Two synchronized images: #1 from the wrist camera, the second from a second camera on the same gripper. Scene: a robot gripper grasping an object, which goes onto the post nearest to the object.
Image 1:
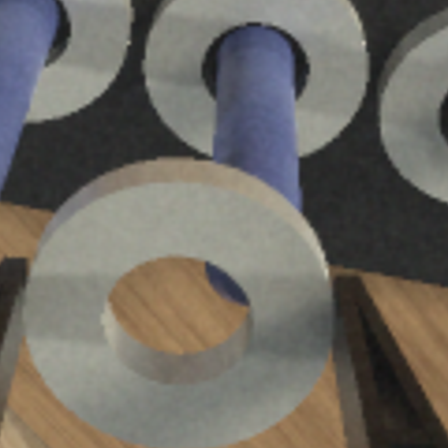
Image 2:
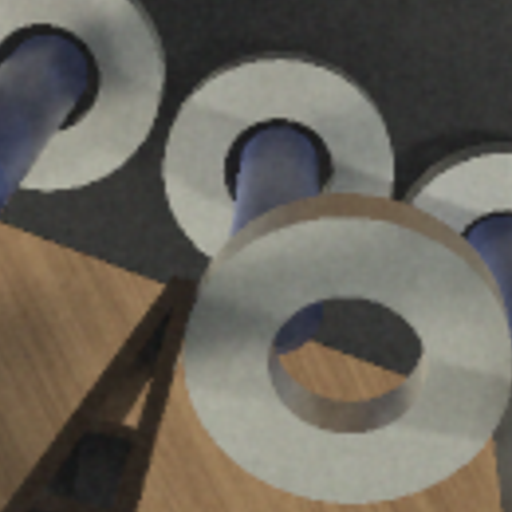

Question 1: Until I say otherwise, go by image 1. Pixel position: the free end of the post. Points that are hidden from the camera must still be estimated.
[254, 279]
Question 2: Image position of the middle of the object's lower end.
[179, 292]
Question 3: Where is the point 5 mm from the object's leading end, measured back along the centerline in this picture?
[178, 317]
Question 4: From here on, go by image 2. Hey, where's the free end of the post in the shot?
[270, 316]
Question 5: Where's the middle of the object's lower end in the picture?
[348, 336]
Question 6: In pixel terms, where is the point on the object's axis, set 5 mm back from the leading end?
[347, 362]
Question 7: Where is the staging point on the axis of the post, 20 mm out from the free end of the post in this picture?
[265, 407]
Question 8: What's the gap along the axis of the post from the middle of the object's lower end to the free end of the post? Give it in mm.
2.3 mm
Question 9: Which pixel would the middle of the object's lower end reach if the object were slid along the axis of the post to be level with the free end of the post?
[347, 326]
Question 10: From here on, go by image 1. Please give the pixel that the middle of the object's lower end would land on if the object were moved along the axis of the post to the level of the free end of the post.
[180, 279]
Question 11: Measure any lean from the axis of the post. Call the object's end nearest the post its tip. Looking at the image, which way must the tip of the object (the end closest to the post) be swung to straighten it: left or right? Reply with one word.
right
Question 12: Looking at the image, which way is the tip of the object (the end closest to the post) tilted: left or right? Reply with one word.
left
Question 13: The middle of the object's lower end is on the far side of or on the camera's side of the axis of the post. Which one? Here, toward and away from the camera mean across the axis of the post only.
far side
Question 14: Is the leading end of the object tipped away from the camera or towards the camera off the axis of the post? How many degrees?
away, 7.0°
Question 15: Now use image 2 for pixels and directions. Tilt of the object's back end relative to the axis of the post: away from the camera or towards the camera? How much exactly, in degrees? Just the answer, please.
away, 6.3°
